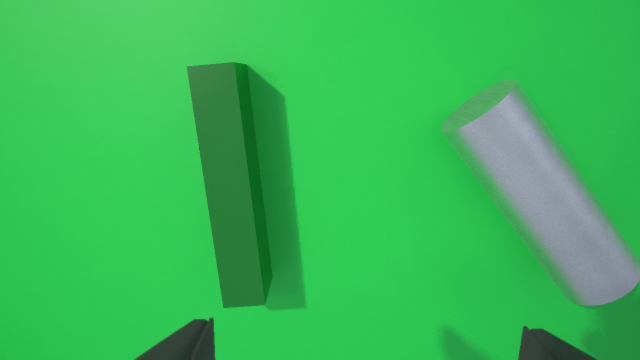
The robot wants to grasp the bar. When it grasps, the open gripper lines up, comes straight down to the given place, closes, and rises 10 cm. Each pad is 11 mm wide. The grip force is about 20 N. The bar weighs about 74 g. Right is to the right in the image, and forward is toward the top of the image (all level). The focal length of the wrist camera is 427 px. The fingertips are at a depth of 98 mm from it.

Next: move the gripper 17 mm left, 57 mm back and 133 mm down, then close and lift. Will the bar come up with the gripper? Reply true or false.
false

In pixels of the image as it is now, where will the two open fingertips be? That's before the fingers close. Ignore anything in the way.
[251, 288] and [375, 292]

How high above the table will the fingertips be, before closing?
9 mm

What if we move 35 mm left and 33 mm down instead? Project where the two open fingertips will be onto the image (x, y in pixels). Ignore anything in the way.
[127, 273] and [354, 279]

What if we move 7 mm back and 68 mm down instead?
[260, 251] and [440, 256]

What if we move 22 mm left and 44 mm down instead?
[181, 259] and [392, 264]

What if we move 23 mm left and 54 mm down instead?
[189, 247] and [387, 253]
